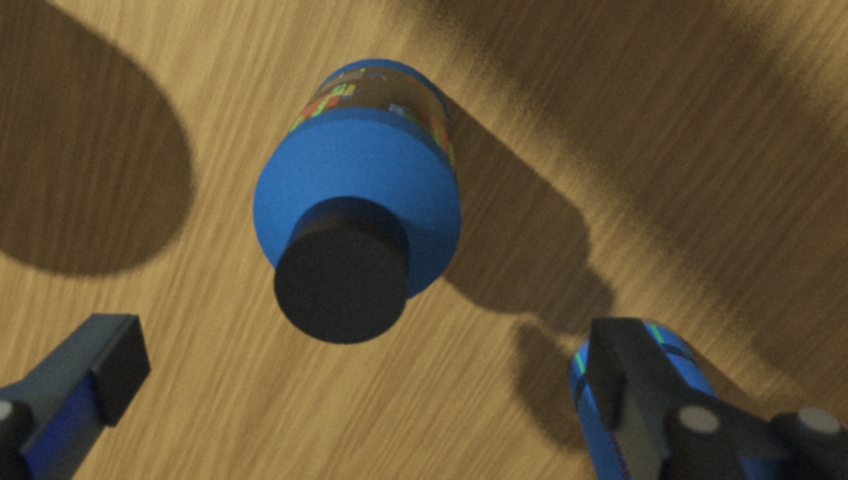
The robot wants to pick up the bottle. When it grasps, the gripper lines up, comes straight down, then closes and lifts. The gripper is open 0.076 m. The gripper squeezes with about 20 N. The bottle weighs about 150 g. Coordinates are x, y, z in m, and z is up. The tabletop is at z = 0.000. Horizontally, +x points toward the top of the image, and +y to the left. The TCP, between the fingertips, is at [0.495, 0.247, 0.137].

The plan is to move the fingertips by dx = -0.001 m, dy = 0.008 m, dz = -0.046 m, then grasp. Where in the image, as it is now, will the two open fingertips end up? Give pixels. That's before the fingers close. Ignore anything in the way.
[191, 231] and [510, 233]

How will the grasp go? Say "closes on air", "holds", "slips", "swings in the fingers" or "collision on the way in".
holds

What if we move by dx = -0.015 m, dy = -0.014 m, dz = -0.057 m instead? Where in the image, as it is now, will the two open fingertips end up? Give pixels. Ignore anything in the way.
[297, 263] and [585, 265]
